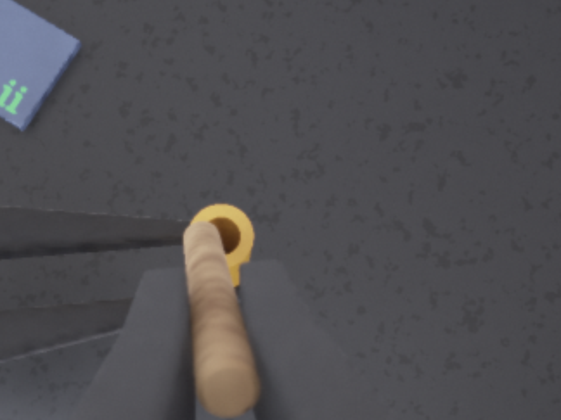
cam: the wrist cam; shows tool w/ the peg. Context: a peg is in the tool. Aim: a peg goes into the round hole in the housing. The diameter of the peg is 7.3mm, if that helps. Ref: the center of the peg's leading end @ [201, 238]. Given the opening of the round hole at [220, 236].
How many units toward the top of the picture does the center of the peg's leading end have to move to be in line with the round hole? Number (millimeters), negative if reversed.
1.0
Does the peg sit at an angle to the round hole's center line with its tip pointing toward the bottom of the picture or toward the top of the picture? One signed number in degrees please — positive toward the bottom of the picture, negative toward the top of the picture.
-25
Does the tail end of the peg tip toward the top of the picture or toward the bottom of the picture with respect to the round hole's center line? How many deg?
Down, 25 deg
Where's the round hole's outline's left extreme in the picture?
[201, 236]
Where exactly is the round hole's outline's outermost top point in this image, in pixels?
[220, 216]
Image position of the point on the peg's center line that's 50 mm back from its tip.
[215, 315]
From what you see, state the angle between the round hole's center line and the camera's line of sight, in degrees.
12 deg
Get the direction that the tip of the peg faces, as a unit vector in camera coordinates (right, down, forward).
[-0.06, -0.31, 0.95]
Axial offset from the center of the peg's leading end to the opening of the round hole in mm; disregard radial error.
Unclear from nearly end-on: roughly 0 to 8 mm. A side view would settle it.
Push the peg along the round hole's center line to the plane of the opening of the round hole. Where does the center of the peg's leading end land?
[201, 241]
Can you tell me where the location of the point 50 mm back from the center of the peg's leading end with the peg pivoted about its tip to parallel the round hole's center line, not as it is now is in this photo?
[194, 165]
